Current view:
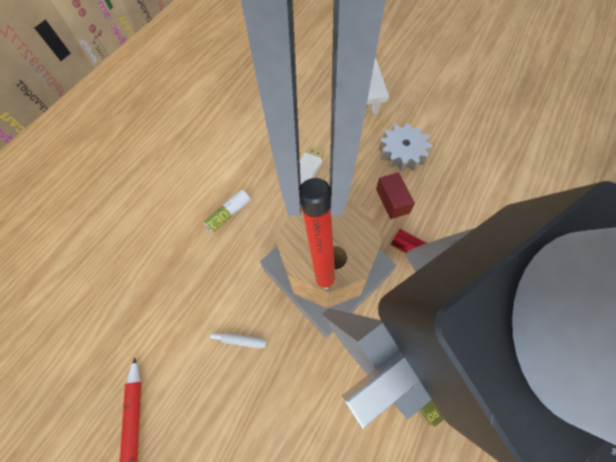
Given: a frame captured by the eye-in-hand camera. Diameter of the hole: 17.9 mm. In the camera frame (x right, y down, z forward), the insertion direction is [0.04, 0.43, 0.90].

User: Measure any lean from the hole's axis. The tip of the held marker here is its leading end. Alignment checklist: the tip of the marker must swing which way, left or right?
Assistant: left
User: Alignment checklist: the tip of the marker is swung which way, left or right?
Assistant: right
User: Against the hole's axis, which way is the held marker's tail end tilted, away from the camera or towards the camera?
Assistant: Away
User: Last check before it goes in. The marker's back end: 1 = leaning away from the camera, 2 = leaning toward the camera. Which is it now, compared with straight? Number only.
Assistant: 1
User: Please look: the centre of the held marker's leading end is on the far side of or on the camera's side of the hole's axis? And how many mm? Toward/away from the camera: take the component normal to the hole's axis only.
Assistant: Camera's side, 23.4 mm
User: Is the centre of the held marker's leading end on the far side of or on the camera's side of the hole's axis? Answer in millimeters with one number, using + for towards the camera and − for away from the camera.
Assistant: 23.4
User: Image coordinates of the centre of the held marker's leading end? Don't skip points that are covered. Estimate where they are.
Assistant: (326, 289)
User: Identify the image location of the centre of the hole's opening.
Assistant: (334, 257)
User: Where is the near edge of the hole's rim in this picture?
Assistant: (333, 269)
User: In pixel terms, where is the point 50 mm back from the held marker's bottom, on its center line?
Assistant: (322, 258)
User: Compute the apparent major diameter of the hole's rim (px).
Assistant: 25 px
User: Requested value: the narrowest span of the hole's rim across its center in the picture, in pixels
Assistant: 24 px
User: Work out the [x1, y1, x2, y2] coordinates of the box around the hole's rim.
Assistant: [322, 245, 347, 269]
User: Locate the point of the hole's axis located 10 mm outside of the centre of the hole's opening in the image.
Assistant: (335, 252)
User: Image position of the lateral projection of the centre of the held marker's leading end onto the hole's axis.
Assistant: (334, 257)
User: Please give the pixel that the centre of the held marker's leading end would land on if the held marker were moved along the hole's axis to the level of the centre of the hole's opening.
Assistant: (326, 289)
